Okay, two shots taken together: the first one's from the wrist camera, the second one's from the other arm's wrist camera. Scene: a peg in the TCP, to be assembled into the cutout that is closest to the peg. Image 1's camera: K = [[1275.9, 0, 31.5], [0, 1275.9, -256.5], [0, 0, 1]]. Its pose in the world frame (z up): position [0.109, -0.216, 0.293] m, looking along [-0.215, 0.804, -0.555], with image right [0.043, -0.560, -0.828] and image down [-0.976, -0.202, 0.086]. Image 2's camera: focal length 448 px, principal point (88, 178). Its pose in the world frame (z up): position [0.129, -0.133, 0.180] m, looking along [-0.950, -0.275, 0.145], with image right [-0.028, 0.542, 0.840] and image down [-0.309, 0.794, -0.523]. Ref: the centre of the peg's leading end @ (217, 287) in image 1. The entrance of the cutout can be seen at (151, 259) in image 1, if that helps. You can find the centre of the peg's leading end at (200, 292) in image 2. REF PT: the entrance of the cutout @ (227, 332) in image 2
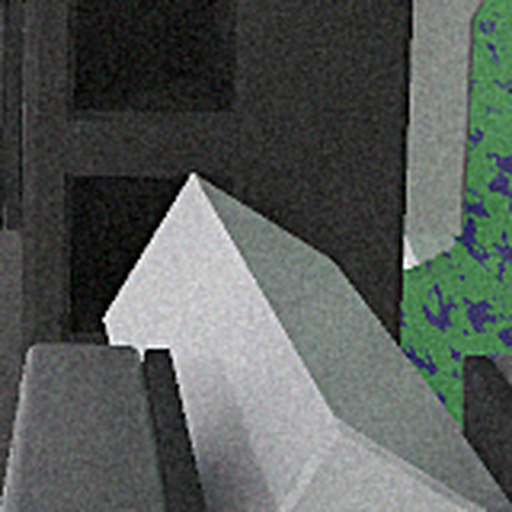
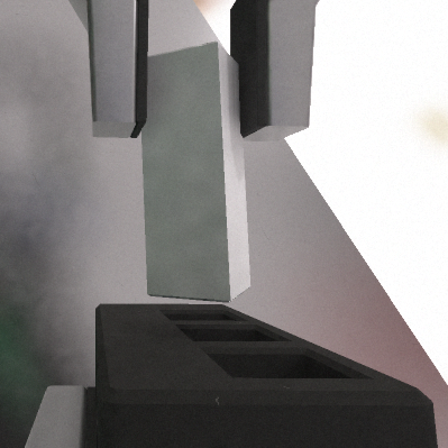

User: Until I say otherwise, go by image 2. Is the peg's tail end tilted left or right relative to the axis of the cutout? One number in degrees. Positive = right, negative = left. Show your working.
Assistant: Leading end at (200, 292)
50 mm back along its center line: (190, 79)
If it were straight, that would be at (193, 85)
The difference has a component of 1.7 px left
At about 4.23 px/mm, that's 1.7 / 4.23 = 0.4 mm
Its tail end leans asin(0.4 / 50) = 0° that way
Answer: 0
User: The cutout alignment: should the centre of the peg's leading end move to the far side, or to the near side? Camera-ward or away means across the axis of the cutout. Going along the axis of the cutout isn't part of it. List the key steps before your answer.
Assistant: Image 2: leading end at (200, 292), cutout at (227, 332)
Image 1: leading end at (217, 287), cutout at (151, 259)
Let g be the gap along the axis, d the offset away from image 2's camera, and s the offset to the right in image 2
s ≈ -5.7 mm
In image 2 it looks 8.4 mm out along the axis: 0.99 g + 0.17 d = 8.4
In image 1 it looks 4.4 mm out along the axis: 0.44 g + 0.78 d - 0.45 s = 4.4
Solving: g = 8.9 mm, d = -2.7 mm
Answer: Far side
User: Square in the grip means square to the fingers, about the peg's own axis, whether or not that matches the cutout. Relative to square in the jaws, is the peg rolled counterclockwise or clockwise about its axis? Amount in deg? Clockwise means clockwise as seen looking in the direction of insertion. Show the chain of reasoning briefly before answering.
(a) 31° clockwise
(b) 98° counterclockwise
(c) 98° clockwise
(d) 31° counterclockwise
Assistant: Across its leading end, its midline runs from (165, 289) to (239, 295)
Square in the fingers, that would run from (163, 293) to (238, 291)
So it's rolled about 31° clockwise
Answer: a
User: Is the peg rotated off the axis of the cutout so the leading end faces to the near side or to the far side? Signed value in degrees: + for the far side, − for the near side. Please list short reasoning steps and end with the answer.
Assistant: Leading end at (200, 292)
50 mm back along its center line: (190, 79)
If it were straight, that would be at (193, 85)
The difference has a component of 6.6 px to the near side
At about 1.46 px/mm, that's 6.6 / 1.46 = 4.5 mm
Its tail end leans asin(4.5 / 50) = 5° that way, so its leading end points to the far side
Answer: 5
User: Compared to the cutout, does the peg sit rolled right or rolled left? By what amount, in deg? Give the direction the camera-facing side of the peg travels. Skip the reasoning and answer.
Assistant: Left, 31°
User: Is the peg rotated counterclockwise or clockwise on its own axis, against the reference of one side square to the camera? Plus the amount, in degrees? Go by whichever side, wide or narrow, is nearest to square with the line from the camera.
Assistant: Clockwise, 18°
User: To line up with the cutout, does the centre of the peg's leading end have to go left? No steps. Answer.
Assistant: No
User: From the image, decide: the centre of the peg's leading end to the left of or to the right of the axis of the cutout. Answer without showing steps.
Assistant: Left
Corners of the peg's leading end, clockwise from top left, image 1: (193, 178), (324, 260), (242, 396), (109, 314)
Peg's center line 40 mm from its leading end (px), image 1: (318, 488)
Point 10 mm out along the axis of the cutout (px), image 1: (162, 301)
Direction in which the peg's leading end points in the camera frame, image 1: [-0.05, 0.03, 1.00]
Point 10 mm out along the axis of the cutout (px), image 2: (226, 287)
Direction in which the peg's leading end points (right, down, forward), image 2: [0.03, 1.00, -0.07]
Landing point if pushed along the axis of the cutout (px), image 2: (202, 332)
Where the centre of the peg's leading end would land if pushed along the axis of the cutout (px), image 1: (205, 250)
